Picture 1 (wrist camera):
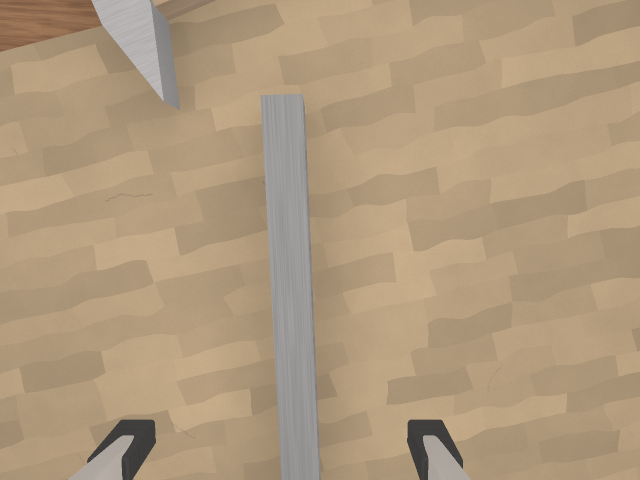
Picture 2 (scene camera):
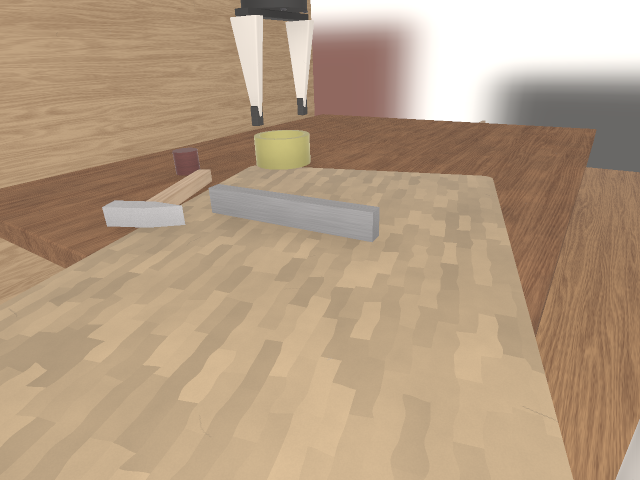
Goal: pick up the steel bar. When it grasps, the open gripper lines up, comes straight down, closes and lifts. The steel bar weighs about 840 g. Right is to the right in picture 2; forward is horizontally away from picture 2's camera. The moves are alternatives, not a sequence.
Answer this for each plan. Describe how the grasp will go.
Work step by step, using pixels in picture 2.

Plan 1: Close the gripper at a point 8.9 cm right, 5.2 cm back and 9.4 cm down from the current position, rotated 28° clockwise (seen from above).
Open fingertips: (347, 232) and (401, 217)
Their height above the table: 1.6 cm
Way in: clear.
The fingers overlap it by 1.4 cm from their tips.
They meet a corner or a slope.
That's too steep for friction to hold.
Answer: It slips out as the fingers close.

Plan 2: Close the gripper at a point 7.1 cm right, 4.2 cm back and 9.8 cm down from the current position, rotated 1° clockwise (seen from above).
Open fingertips: (340, 236) and (370, 214)
Their height above the table: 1.2 cm
Way in: clear.
The fingers overlap it by 1.8 cm from their tips.
Width at the pads: 1.6 cm
Once gripped, the pads press on it head-on.
Weight: about 840 g
Center of mass: (287, 210), 8.2 cm horizontally from the middle of where it's gripped
That's more twist than the pads can resist.
Answer: It swings in the fingers, since they grip too far from its center of mass.

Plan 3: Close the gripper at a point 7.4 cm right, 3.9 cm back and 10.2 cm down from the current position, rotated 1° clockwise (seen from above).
Open fingertips: (344, 240) and (373, 217)
Their height above the table: 0.7 cm
Way in: clear.
The fingers overlap it by 2.3 cm from their tips.
Width at the pads: 1.7 cm
Once gripped, the pads press on it head-on.
Weight: about 840 g
Center of mass: (287, 210), 8.3 cm horizontally from the middle of where it's gripped
That's more twist than the pads can resist.
Answer: It swings in the fingers, since they grip too far from its center of mass.

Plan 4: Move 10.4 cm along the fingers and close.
Open fingertips: (270, 228) and (304, 208)
Their height above the table: 0.6 cm
Way in: clear.
The fingers overlap it by 2.5 cm from their tips.
Width at the pads: 1.7 cm
Once gripped, the pads press on it head-on.
Weight: about 840 g
Center of mass: (287, 210), 0.1 cm horizontally from the middle of where it's gripped
The pads can hold that.
Answer: It's held firmly, and lifts cleanly.

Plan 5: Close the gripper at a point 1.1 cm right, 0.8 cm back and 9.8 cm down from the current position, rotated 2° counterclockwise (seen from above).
Open fingertips: (280, 225) and (312, 205)
Their height above the table: 1.2 cm
Way in: clear.
The fingers overlap it by 1.8 cm from their tips.
Width at the pads: 1.6 cm
Once gripped, the pads press on it head-on.
Weight: about 840 g
Center of mass: (287, 210), 1.3 cm horizontally from the middle of where it's gripped
The pads can hold that.
Answer: It's held firmly, and lifts cleanly.
